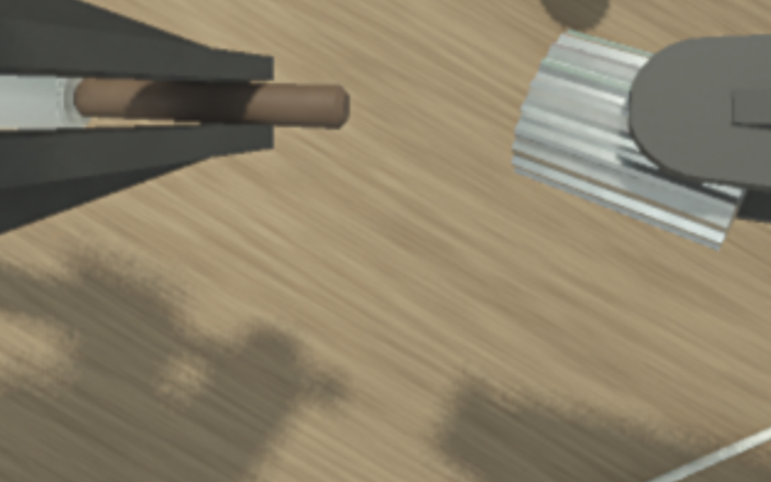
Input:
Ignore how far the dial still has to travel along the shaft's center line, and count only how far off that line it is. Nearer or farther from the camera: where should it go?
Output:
nearer
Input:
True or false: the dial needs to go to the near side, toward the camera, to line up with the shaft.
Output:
True
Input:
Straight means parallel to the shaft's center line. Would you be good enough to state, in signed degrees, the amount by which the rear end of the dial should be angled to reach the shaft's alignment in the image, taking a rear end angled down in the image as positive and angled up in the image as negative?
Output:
-17°
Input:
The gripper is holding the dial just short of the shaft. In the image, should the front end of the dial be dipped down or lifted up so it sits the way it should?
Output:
down
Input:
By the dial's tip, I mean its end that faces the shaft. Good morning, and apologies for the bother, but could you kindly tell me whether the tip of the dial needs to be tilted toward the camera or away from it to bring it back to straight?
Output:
Toward
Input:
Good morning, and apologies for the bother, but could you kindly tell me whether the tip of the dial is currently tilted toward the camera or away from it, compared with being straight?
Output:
Away
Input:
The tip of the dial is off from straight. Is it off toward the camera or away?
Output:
away
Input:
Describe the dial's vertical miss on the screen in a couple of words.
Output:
Too far up
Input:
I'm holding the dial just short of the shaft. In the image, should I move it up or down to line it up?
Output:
down
